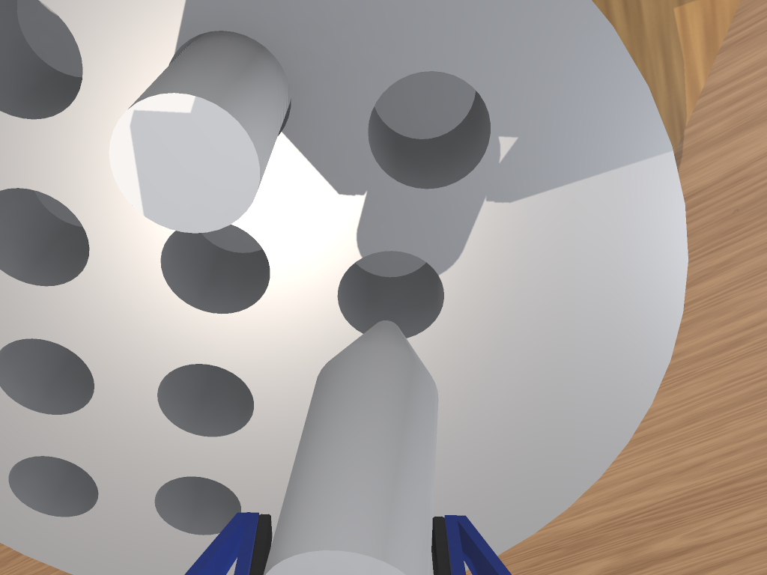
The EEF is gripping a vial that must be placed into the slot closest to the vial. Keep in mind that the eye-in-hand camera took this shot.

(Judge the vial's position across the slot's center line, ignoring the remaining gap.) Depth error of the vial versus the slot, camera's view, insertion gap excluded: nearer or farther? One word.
nearer
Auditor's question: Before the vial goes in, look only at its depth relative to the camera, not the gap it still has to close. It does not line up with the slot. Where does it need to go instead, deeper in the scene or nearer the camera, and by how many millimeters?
Deeper in the scene, 1.7 mm
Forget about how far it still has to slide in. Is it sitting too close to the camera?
Yes
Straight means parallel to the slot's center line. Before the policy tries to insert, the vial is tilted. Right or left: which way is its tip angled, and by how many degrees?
Right, 5 degrees
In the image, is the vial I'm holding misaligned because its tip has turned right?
Yes
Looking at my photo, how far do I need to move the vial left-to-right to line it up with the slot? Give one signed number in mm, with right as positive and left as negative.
+0.9 mm
